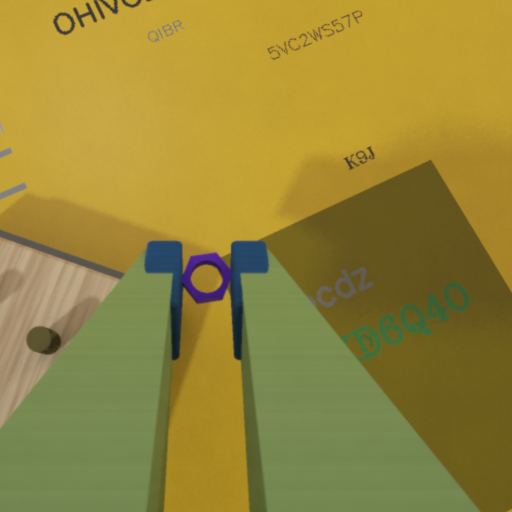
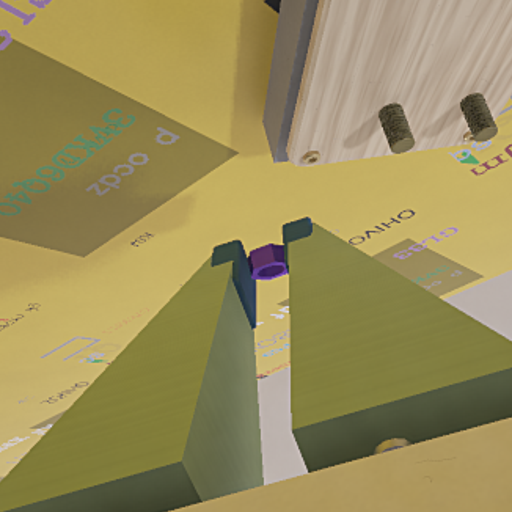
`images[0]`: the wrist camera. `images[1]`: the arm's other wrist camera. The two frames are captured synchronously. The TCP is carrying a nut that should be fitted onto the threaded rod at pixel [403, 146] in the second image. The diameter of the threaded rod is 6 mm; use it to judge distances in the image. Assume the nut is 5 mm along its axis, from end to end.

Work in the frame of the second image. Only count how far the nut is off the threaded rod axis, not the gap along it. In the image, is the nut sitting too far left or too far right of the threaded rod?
Left
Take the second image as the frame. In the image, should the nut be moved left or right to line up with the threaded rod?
Right
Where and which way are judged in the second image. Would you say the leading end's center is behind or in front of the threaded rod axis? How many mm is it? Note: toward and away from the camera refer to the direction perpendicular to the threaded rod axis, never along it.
behind, 12 mm
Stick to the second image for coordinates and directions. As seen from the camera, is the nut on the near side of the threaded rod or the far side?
far
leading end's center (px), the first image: (206, 280)
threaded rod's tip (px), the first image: (38, 338)
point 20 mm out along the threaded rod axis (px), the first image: (14, 330)
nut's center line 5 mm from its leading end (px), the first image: (206, 276)
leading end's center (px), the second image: (267, 252)
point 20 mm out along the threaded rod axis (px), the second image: (430, 222)
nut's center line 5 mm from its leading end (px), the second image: (271, 271)
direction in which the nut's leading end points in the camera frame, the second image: [-0.21, -0.90, 0.37]
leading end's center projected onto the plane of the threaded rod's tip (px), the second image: (258, 218)
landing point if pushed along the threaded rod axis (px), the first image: (206, 287)
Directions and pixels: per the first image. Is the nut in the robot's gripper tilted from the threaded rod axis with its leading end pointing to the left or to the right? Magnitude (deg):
left, 1°
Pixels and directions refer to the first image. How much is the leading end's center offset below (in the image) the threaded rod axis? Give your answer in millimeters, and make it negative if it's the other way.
-12
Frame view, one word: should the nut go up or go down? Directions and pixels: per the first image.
down
